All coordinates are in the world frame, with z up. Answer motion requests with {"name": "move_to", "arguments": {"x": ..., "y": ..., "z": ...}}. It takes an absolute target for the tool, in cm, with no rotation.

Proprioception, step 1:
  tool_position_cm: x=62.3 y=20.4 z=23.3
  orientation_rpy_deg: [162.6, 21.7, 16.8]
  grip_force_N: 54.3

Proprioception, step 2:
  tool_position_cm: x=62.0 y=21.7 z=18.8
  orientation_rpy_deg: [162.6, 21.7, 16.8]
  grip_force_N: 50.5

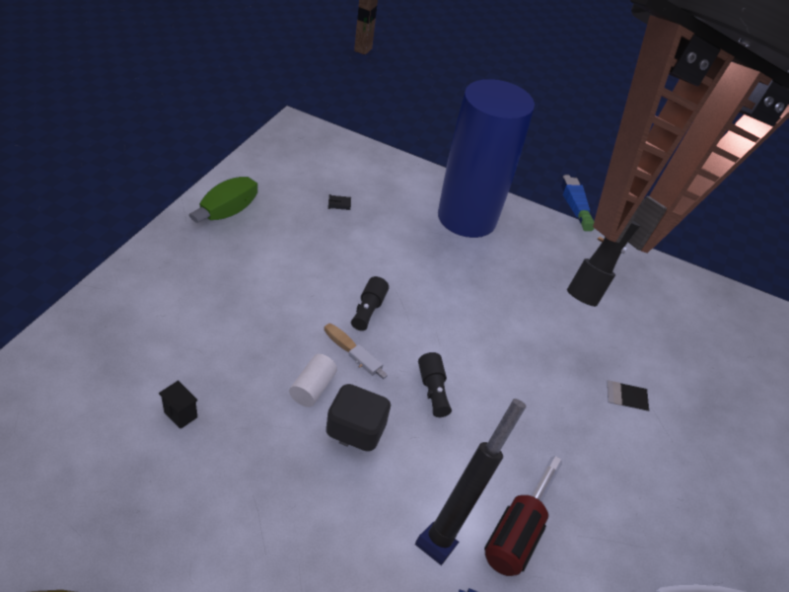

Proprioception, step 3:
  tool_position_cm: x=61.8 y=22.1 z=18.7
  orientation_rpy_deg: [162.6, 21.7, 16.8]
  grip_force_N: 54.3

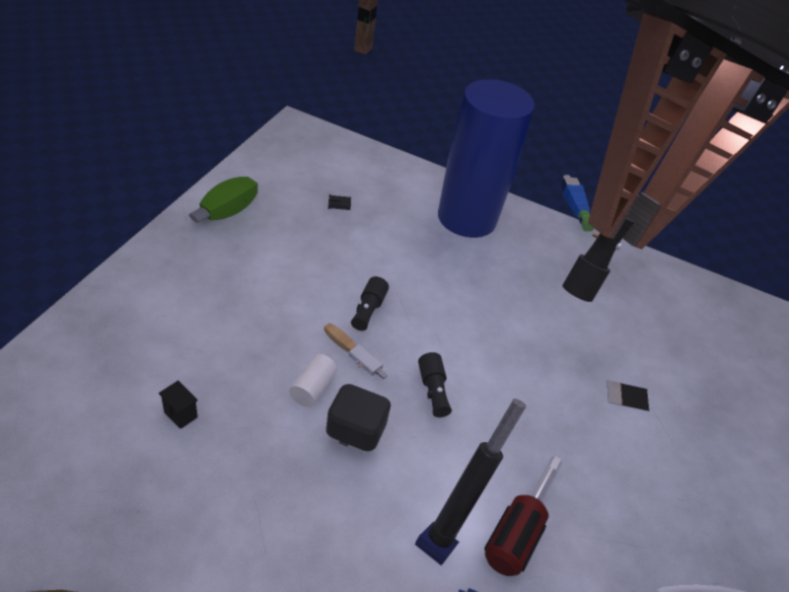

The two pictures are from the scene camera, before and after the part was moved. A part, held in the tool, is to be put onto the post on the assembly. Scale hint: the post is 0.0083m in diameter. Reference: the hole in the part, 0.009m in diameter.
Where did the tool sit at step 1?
x=62.3 y=20.4 z=23.3
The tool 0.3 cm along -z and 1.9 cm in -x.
{"name": "move_to", "arguments": {"x": 59.9, "y": 22.1, "z": 18.4}}
